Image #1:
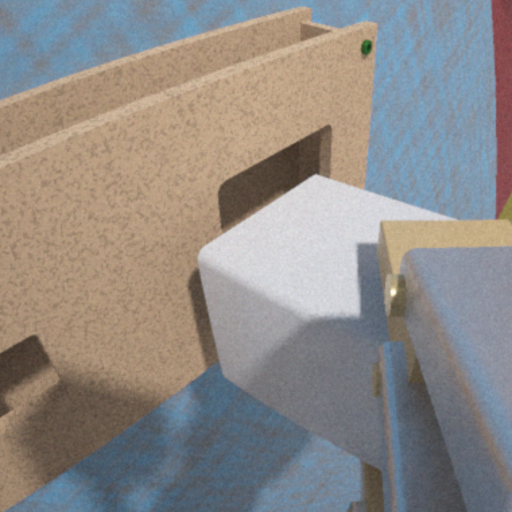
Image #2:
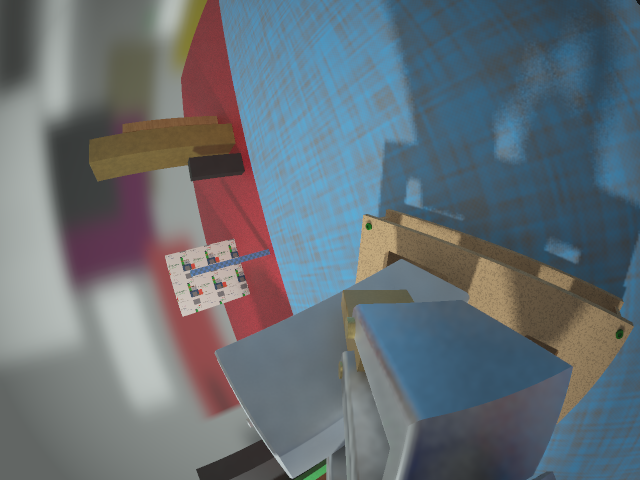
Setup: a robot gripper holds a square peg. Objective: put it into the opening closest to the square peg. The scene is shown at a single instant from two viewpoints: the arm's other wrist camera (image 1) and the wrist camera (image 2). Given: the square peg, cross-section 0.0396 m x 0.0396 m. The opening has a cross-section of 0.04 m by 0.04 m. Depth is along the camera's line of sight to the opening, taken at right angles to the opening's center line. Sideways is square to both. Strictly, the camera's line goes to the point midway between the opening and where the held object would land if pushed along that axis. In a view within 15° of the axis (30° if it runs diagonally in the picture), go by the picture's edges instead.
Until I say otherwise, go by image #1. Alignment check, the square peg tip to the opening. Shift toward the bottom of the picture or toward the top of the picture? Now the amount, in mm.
Up, 14.3 mm
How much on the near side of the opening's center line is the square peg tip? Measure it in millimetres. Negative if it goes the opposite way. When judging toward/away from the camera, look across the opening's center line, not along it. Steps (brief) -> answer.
Image #1: tip at [269, 277], opening at [282, 217]
Image #2: tip at [424, 307], opening at [408, 294]
Let g be the gap along the axis, d the offset away from image #1's camera, and s the offset downward in image #1
s ≈ 14.3 mm
In image #1 it looks 4.3 mm out along the axis: 0.84 g + 0.54 d - 0.04 s = 4.3
In image #2 it looks 10.1 mm across the axis (down is positive): -0.96 d + 0.29 s = 10.1
Solving: g = 9.8 mm, d = -6.2 mm
=> +6.2
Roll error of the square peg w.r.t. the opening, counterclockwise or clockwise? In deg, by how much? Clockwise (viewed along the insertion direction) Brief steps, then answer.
Across its tip, its midline runs from [211, 321] to [318, 238]
Matched to the opening, that would run from [211, 323] to [318, 236]
So it's rolled about 2° clockwise
=> Clockwise, 2°
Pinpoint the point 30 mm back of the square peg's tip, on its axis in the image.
[380, 329]
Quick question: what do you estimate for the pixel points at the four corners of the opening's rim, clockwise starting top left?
[216, 185], [332, 121], [327, 238], [231, 311]
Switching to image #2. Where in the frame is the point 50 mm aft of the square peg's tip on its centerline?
[350, 365]
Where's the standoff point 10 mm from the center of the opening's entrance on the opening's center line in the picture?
[398, 301]
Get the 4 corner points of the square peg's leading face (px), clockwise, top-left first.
[400, 258], [469, 294], [443, 352], [389, 316]
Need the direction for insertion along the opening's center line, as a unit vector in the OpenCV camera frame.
[0.77, -0.22, 0.59]
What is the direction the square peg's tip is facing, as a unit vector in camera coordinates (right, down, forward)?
[0.80, -0.29, 0.52]
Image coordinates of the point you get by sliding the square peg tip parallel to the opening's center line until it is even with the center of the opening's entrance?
[433, 299]
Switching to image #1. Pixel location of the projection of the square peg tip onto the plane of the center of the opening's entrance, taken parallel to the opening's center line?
[240, 258]
